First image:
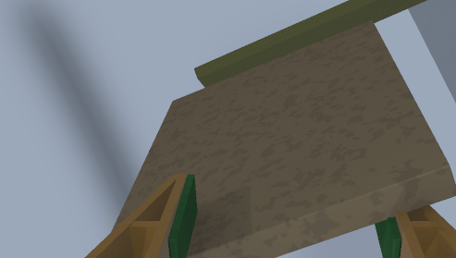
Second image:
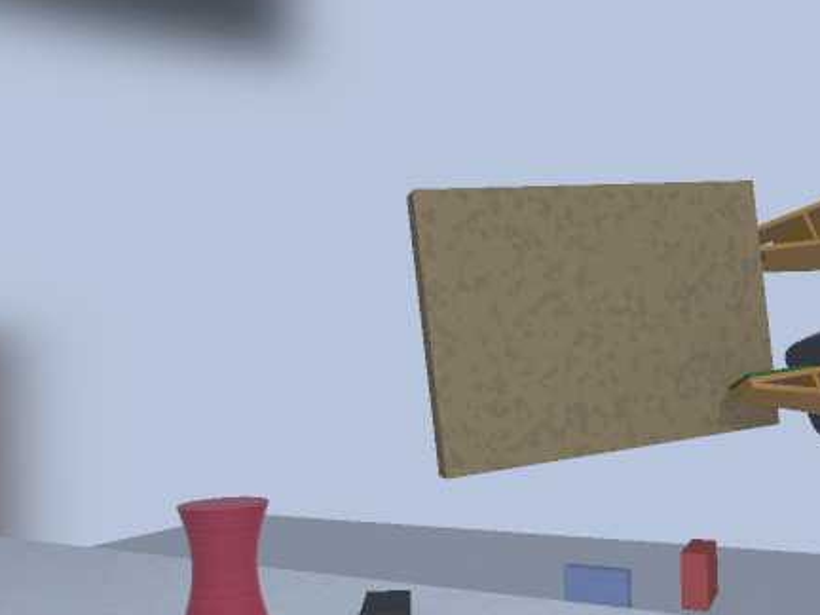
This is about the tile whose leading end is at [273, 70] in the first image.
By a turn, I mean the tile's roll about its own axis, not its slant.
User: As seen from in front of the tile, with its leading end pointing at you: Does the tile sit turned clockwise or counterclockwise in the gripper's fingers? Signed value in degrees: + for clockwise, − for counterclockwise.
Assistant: 23
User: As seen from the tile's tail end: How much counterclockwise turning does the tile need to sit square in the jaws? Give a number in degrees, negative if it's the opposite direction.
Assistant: -23
